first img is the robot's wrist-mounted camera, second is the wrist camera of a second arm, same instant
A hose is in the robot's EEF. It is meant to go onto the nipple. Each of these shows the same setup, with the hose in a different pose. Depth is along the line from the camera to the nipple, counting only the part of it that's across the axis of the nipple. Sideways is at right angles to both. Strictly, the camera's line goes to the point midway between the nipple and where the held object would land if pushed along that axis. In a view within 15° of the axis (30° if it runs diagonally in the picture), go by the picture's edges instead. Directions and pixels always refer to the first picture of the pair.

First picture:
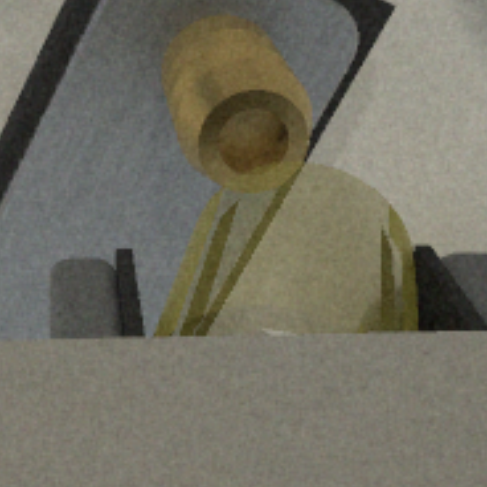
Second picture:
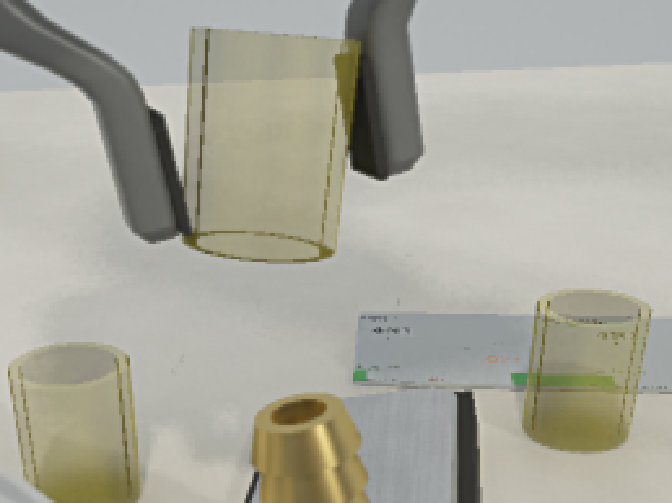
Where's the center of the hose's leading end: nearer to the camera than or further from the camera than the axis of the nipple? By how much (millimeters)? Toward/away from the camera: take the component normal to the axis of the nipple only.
2 mm further

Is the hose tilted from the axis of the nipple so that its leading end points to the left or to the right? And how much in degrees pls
15° right

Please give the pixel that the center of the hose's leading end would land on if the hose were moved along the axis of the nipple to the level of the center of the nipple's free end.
[253, 160]

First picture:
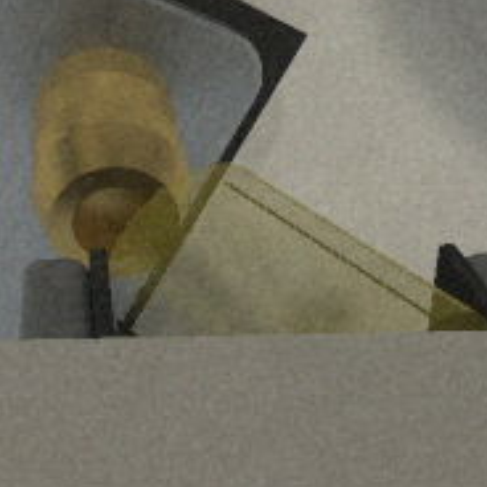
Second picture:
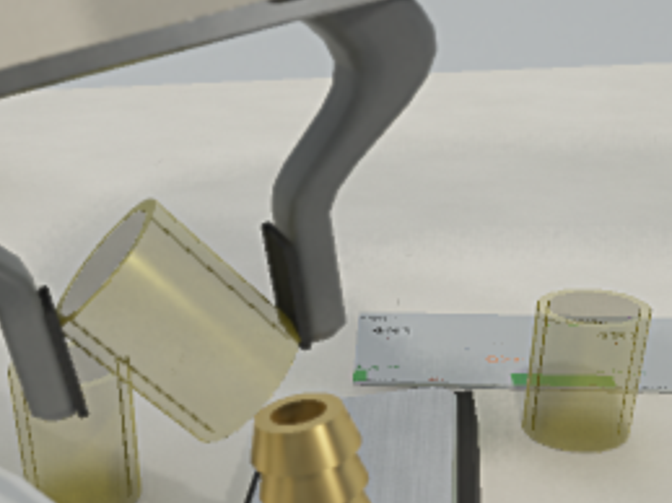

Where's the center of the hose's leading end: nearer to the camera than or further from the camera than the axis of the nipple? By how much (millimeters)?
1 mm further

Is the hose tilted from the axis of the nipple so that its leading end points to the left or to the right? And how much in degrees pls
34° left

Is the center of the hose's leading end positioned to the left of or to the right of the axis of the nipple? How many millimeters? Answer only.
6 mm right

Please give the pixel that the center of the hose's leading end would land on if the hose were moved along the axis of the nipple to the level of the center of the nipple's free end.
[177, 224]

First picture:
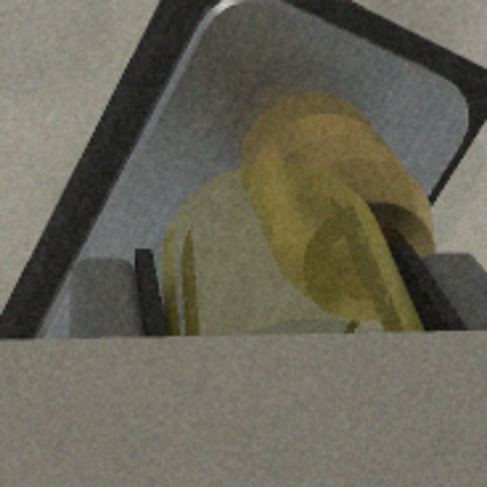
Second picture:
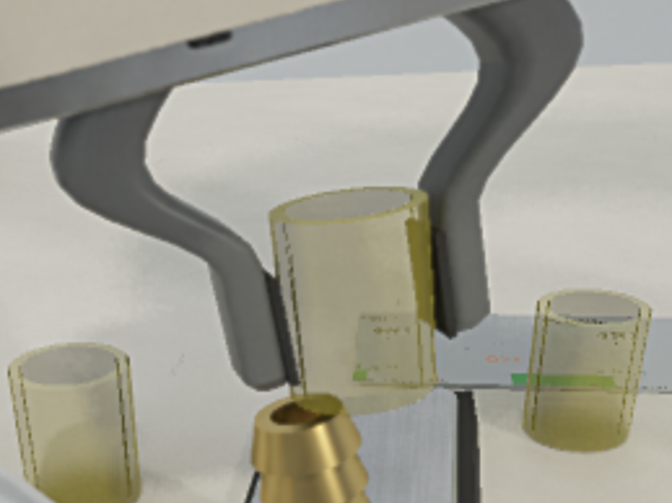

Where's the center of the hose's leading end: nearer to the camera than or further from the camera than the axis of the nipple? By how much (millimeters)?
6 mm nearer

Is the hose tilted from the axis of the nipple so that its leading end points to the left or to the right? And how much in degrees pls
5° right

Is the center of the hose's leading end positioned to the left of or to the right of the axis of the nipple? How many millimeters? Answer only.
9 mm left

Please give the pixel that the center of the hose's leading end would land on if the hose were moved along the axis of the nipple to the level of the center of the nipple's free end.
[269, 256]

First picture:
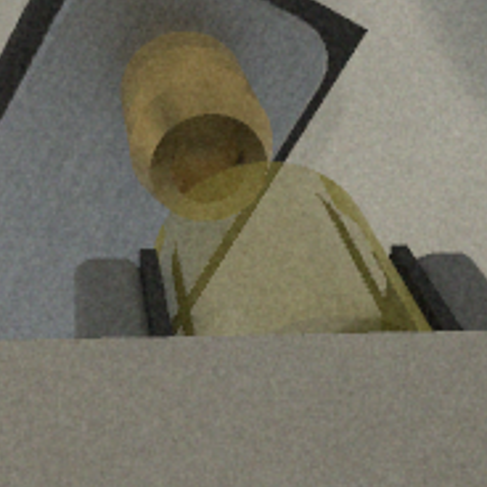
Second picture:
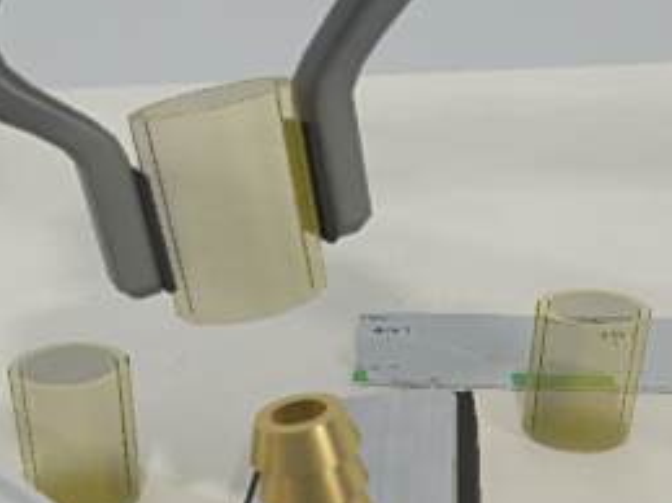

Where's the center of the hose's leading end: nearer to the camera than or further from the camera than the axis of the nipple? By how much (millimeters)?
3 mm further

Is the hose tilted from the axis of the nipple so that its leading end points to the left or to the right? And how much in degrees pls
0°

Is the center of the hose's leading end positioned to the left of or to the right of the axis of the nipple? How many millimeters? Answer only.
2 mm right

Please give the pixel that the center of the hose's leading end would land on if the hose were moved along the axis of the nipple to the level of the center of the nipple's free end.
[231, 181]
